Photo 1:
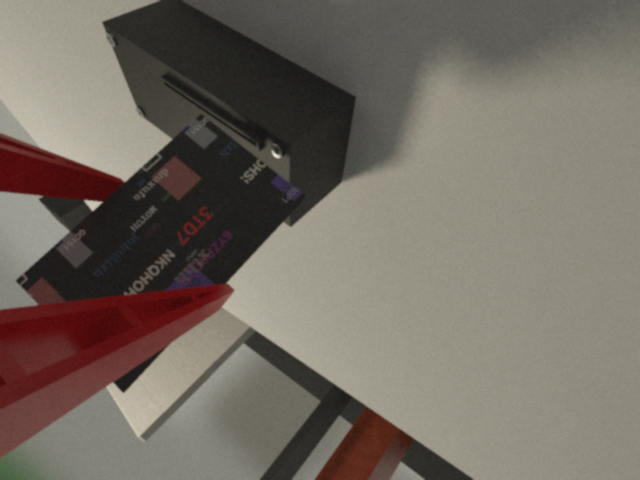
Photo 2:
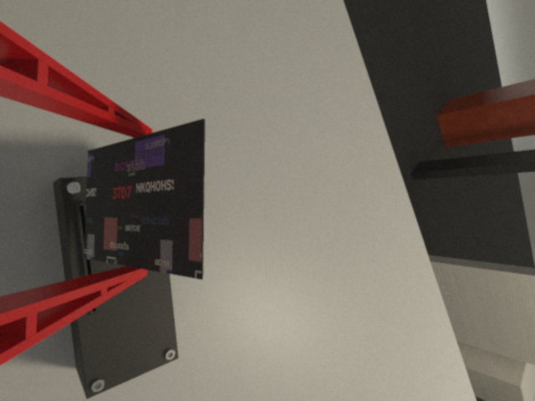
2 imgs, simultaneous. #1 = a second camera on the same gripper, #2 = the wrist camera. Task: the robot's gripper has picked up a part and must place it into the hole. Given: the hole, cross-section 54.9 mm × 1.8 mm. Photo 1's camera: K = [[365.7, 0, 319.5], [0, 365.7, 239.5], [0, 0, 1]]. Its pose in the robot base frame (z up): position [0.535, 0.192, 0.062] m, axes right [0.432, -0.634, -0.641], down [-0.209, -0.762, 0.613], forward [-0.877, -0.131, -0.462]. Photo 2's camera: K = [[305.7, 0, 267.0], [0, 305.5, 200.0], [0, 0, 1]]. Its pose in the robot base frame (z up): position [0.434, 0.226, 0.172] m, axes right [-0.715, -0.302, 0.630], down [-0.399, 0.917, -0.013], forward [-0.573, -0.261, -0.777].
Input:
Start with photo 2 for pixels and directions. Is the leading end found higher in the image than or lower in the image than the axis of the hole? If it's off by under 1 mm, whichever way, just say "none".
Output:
Higher

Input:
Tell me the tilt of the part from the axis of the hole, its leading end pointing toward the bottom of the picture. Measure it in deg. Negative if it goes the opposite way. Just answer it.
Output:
1

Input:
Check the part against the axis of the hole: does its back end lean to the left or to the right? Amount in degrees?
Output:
Right, 15°

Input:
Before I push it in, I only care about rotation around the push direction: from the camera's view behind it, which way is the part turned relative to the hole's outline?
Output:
Clockwise
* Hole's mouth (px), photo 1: (207,112)
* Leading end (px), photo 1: (252,153)
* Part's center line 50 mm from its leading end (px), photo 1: (151,251)
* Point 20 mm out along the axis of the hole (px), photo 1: (165,136)
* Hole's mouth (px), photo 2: (88,259)
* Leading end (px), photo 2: (86,204)
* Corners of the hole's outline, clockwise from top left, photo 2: (79,206), (83,206), (96,309), (92,310)
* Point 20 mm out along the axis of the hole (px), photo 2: (95,264)
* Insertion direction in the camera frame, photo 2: [-0.63, 0.01, 0.78]
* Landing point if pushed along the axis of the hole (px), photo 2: (85,204)
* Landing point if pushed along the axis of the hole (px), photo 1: (257,149)
